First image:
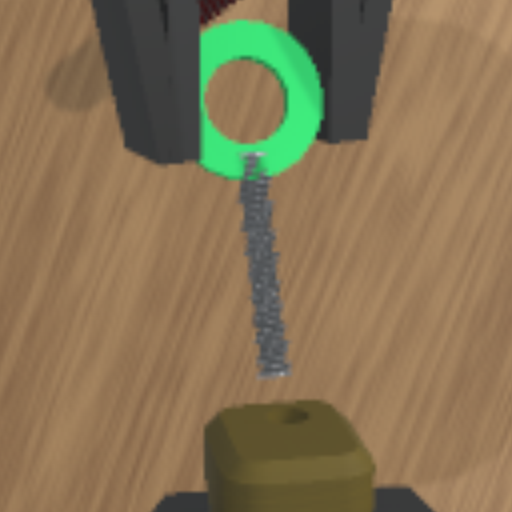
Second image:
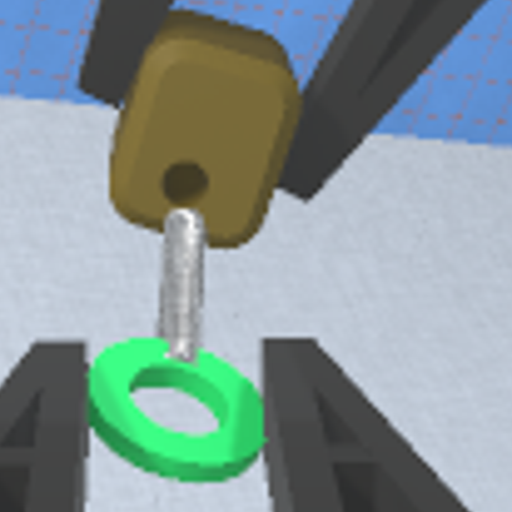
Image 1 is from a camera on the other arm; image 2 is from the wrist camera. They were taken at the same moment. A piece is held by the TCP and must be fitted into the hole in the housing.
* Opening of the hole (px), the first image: (287, 415)
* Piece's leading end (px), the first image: (274, 376)
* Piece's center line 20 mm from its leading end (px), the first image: (253, 184)
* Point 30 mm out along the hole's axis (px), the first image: (286, 127)
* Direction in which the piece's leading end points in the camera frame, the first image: [0.11, 0.98, 0.15]
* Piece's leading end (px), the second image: (184, 224)
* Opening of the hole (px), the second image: (185, 183)
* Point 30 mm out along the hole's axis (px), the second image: (192, 276)
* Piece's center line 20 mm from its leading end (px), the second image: (178, 350)
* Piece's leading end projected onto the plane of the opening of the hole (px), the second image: (184, 215)
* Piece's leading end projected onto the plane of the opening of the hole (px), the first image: (274, 406)
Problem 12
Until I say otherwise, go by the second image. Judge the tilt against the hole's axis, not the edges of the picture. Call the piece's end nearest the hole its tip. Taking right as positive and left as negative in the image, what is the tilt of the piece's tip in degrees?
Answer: 4°
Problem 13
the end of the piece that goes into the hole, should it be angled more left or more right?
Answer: left
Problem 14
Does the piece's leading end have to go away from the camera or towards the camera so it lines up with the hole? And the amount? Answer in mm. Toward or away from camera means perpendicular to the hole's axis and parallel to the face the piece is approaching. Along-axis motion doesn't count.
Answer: 3.1 mm towards
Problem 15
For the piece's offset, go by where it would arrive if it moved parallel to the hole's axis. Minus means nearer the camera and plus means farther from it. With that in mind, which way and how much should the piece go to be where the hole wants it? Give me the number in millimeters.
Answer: -3.1 mm
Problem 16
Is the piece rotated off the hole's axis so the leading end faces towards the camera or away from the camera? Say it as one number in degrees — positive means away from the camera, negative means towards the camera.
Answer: -17
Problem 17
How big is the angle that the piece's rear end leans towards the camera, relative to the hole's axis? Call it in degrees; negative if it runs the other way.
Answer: -17
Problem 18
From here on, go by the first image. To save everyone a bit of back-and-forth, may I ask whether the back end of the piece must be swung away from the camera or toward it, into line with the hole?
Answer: Toward
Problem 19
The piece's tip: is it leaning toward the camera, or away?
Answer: toward
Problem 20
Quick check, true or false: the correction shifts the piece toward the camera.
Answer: True
